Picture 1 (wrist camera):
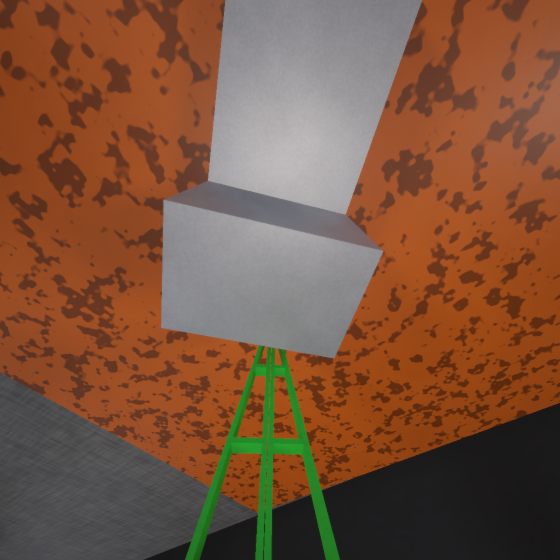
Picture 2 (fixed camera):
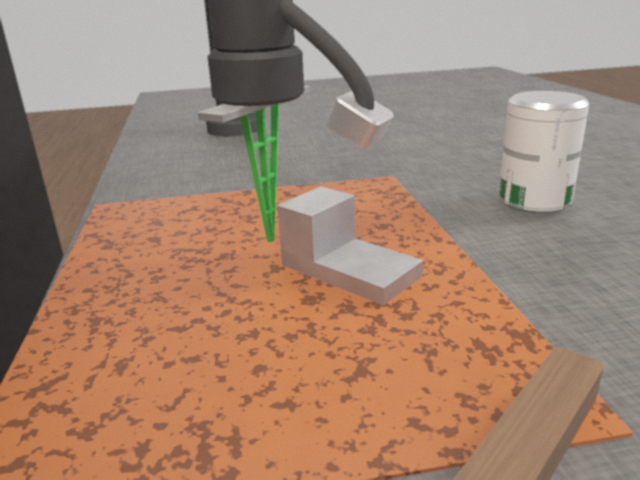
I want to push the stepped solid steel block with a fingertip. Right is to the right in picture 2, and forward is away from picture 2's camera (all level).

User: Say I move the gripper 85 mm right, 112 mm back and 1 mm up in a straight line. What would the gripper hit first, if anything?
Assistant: The stepped solid steel block
